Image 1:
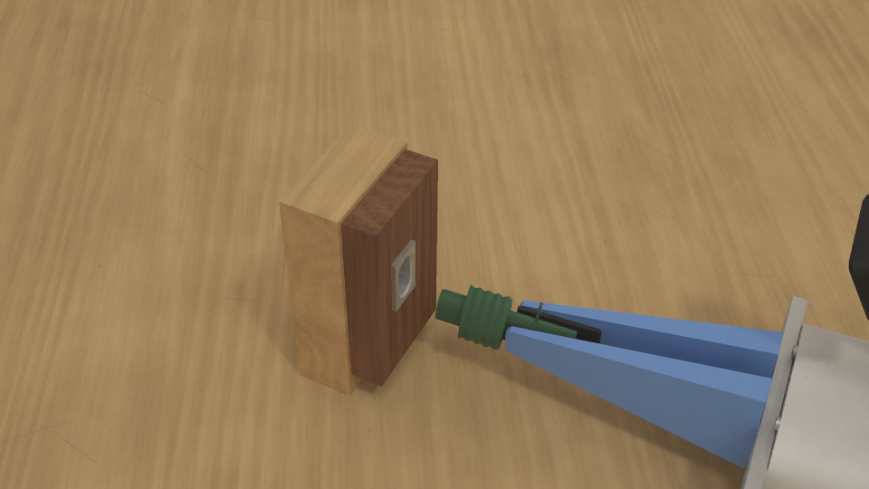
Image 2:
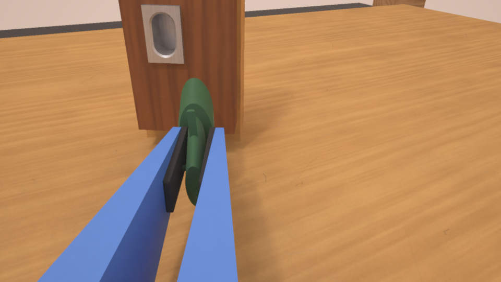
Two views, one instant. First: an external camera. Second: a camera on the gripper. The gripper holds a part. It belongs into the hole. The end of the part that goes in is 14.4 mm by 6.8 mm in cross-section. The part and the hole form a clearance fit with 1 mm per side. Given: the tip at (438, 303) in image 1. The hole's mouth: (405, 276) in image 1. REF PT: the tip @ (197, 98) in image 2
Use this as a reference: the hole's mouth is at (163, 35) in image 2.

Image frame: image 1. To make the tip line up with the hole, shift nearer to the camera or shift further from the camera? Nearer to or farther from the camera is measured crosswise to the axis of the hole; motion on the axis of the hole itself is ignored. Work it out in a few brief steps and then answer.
Image 1: tip at (438, 303), hole at (405, 276)
Image 2: tip at (197, 98), hole at (163, 35)
Let g be the gap along the axis, d the offset away from image 1's camera, and s the offset downward in image 1
s ≈ 4.9 mm
In image 1 it looks 15.1 mm out along the axis: 0.94 g + 0.34 d = 15.1
In image 2 it looks 26.6 mm across the axis (down is positive): 1.0 d + 0.02 s = 26.6
Solving: g = 6.5 mm, d = 26.5 mm
Answer: nearer
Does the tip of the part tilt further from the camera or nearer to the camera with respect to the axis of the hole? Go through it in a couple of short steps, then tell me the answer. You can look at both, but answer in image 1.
If it were straight, the part would be seen about 72° from end-on
It's seen about 84° from end-on
Its tail end leans 84 - 72 = 12° further from the camera, so its tip points nearer to the camera
Answer: nearer
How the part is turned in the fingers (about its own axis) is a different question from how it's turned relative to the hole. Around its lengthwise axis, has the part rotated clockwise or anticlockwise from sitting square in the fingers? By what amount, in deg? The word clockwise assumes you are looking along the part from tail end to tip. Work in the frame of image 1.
2 degrees anticlockwise
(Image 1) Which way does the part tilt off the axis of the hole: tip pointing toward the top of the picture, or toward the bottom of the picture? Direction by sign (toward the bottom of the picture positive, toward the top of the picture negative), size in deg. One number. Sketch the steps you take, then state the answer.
Tip at (438, 303)
20 mm back along its center line: (489, 319)
If it were straight, that would be at (487, 321)
The difference has a component of 2.7 px toward the top of the picture
At about 2.71 px/mm, that's 2.7 / 2.71 = 1.0 mm
Its tail end leans asin(1.0 / 20) = 3° that way, so its tip points toward the bottom of the picture
Answer: 3
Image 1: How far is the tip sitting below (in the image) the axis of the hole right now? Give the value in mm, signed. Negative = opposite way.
4.9
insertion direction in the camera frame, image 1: [-0.89, -0.32, 0.33]
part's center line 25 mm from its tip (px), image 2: (196, 133)
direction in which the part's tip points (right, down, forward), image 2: [-0.11, -0.60, 0.79]
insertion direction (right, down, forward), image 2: [0.06, -0.50, 0.86]
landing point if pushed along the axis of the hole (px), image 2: (200, 92)
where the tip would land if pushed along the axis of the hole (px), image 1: (423, 297)
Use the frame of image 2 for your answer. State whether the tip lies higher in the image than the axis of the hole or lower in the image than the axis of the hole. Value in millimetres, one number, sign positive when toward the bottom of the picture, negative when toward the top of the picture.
23.6
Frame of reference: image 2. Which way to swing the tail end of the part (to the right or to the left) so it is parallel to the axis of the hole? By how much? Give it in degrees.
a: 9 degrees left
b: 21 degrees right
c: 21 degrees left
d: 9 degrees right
a
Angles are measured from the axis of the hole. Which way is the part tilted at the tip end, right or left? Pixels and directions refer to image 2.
Left
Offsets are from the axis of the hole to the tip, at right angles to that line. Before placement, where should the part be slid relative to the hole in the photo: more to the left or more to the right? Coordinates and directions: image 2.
It should be slid more to the left.
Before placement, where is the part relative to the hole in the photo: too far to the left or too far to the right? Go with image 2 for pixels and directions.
It's too far to the right.
